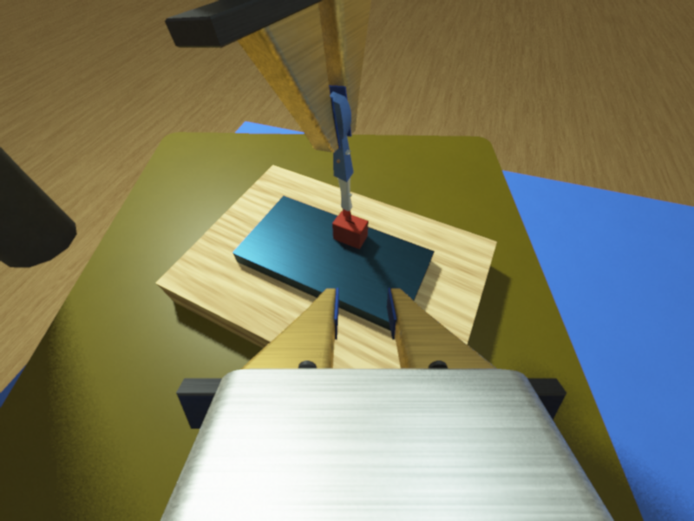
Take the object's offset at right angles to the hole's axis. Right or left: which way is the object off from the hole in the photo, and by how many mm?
Left, 1.9 mm
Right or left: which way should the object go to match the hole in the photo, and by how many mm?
Right, 1.9 mm
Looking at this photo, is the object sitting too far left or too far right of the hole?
It's sitting too far left.
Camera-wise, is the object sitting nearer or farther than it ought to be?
farther
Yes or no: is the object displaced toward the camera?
No
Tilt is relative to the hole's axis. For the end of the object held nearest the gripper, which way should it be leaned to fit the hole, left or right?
right
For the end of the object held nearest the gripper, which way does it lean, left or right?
left
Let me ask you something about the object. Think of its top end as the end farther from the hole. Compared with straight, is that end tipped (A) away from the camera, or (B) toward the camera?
B
